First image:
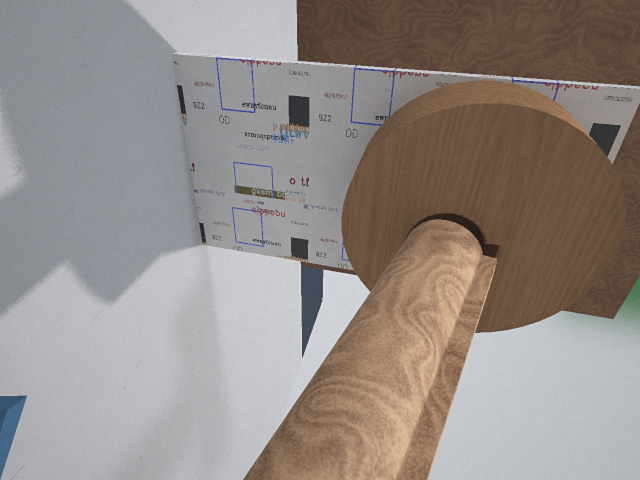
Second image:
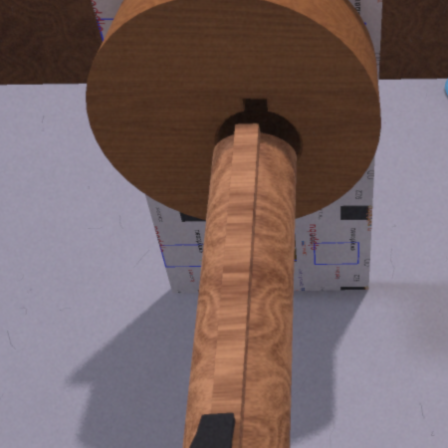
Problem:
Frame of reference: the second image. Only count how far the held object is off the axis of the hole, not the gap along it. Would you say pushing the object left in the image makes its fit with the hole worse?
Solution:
Yes
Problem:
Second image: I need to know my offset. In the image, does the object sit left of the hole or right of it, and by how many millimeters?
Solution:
Left of it, 0.9 mm
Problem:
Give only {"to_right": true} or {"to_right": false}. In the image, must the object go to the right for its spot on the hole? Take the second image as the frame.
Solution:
{"to_right": true}
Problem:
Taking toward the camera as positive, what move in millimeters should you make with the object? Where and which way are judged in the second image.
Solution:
1.0 mm
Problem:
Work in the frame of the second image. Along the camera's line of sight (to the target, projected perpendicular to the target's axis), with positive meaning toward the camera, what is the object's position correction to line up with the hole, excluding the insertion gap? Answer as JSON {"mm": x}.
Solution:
{"mm": 1.0}
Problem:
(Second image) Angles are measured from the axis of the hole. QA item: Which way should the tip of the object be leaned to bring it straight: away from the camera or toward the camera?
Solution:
The tip should be leaned 14° away from the camera.
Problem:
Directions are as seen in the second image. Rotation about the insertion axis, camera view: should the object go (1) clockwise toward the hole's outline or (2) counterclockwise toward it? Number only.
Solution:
1
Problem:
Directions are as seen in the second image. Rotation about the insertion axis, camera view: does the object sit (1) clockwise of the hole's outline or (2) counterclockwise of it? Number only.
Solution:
2
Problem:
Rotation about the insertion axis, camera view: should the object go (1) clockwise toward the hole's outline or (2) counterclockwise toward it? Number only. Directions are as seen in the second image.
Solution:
1
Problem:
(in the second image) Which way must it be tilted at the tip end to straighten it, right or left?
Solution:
right
